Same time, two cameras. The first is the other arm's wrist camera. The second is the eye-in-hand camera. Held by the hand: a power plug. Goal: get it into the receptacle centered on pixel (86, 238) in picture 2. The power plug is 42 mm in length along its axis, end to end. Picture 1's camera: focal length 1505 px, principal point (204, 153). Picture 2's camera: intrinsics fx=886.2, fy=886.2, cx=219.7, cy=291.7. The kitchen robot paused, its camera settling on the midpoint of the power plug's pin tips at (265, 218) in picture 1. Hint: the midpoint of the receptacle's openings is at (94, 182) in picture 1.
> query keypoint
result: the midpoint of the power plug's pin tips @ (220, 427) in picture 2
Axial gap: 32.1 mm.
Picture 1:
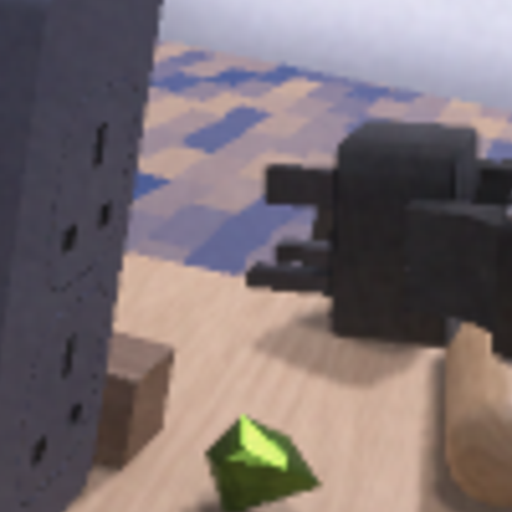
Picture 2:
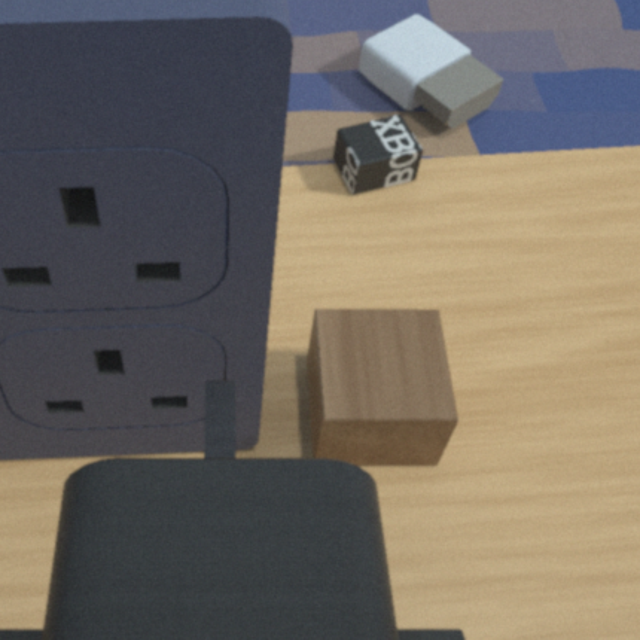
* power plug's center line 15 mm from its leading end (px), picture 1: (335, 223)
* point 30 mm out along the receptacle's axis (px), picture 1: (237, 213)
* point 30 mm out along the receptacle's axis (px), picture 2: (77, 404)
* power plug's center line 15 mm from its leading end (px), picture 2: (220, 521)
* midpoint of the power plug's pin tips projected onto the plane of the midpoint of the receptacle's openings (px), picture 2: (210, 253)
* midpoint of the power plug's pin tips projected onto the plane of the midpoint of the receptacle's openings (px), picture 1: (121, 185)

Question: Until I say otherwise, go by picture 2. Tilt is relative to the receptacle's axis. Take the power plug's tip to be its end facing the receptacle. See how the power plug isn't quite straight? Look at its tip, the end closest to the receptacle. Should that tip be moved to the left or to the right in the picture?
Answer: Left

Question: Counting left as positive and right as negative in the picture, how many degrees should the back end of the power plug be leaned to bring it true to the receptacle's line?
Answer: -3°

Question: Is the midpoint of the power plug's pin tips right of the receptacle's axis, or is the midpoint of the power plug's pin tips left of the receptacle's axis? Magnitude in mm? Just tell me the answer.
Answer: 20 mm right

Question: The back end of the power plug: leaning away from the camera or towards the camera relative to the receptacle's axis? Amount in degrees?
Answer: 8 deg towards

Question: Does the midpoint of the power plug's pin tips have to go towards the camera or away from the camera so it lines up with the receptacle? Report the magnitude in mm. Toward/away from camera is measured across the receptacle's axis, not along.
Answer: 4 mm towards

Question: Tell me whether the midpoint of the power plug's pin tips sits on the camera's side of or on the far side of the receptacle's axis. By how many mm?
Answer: 4 mm to the far side

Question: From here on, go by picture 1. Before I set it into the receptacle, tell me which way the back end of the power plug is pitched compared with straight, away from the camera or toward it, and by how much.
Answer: Toward the camera by 5°

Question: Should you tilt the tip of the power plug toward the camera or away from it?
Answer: toward
